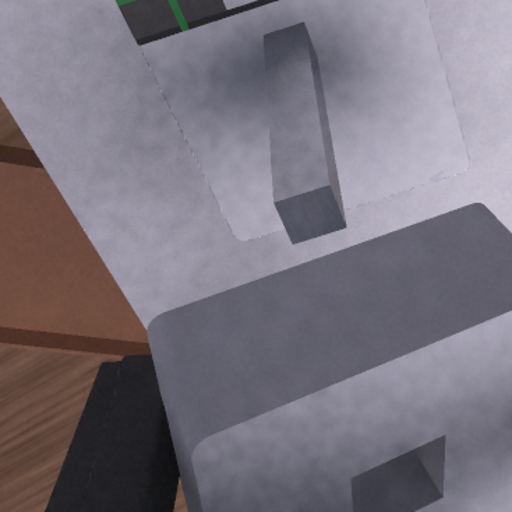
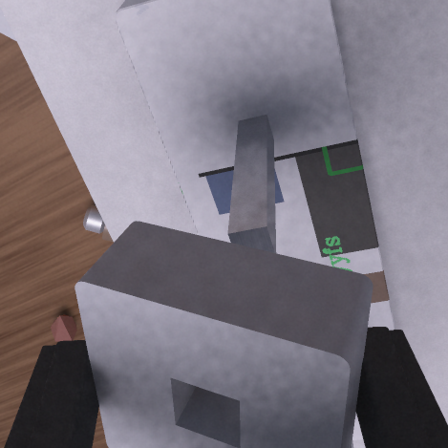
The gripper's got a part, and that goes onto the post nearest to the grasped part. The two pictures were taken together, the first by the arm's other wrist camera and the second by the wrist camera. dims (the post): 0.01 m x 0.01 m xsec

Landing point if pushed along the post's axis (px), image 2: (248, 236)
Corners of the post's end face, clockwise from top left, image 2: (227, 233), (266, 226), (276, 257), (238, 264)
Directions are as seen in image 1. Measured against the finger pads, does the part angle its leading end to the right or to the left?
Left
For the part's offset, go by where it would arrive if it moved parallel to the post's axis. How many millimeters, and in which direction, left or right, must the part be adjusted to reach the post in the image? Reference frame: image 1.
0.9 mm, left
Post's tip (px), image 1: (310, 215)
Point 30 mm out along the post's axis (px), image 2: (249, 337)
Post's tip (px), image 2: (252, 245)
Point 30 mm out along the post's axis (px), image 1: (326, 349)
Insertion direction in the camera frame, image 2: [0.07, -0.51, 0.86]
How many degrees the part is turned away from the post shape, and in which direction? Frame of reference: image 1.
14.6° clockwise
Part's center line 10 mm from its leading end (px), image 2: (224, 375)
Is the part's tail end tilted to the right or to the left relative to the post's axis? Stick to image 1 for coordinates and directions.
Right
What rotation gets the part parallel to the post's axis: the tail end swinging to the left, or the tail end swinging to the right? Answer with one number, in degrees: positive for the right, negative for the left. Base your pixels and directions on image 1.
-18.7
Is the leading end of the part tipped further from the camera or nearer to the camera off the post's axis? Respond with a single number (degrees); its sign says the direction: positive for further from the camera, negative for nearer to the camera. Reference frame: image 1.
-1.4
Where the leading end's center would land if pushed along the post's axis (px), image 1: (317, 228)
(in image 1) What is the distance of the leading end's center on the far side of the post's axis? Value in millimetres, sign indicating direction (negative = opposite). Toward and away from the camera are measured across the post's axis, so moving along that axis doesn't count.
3.0
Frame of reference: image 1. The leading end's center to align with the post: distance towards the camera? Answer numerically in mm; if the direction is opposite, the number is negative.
3.0
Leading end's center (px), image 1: (336, 378)
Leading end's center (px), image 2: (243, 337)
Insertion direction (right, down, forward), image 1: [-0.13, -0.51, 0.85]
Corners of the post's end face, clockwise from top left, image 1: (273, 202), (329, 184), (346, 227), (292, 244)
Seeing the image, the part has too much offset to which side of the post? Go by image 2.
The left
